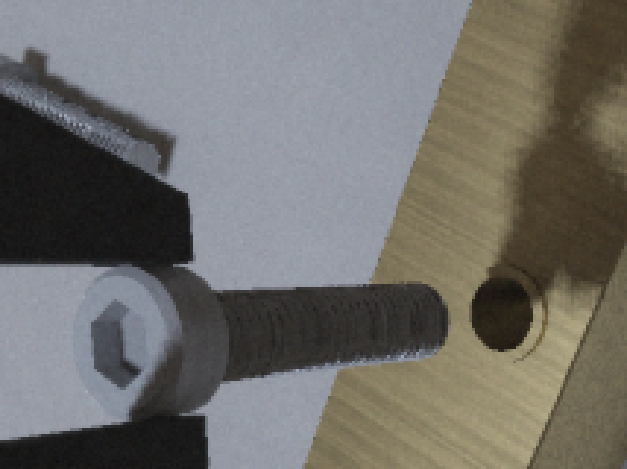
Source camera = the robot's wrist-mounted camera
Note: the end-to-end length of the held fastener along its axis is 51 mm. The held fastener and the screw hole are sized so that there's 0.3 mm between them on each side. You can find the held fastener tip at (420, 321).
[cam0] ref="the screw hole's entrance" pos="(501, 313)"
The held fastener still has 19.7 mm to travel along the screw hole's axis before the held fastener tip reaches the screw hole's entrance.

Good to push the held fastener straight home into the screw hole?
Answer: Yes. It's lined up and straight, so slide it straight in.
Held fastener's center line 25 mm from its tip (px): (293, 330)
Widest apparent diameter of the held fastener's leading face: 74 px
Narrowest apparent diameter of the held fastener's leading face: 60 px
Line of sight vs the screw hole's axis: 32 degrees
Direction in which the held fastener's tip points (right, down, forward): [0.54, -0.06, 0.84]
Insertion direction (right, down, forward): [0.54, -0.06, 0.84]
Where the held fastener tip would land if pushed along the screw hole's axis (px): (501, 314)
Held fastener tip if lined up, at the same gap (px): (420, 320)
